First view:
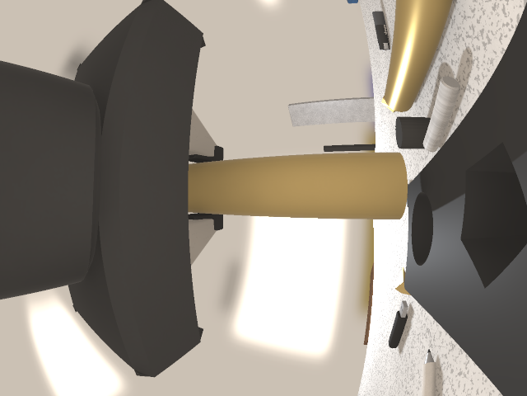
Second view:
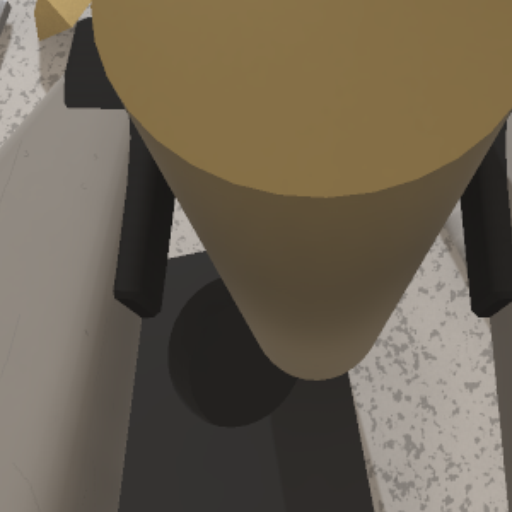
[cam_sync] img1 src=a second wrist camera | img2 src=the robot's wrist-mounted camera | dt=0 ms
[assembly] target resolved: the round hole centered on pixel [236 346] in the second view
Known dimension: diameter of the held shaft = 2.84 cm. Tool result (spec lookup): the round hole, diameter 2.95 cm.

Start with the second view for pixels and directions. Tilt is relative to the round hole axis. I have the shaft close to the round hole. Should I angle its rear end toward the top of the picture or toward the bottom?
Top

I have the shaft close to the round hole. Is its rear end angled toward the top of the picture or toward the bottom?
Bottom

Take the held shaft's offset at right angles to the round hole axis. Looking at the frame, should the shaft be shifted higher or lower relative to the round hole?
Lower

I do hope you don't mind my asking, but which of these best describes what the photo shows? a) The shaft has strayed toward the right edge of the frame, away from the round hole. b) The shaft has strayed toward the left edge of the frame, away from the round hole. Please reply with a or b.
a

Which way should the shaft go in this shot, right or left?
It should go left.

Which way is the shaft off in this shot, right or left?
It's off to the right.
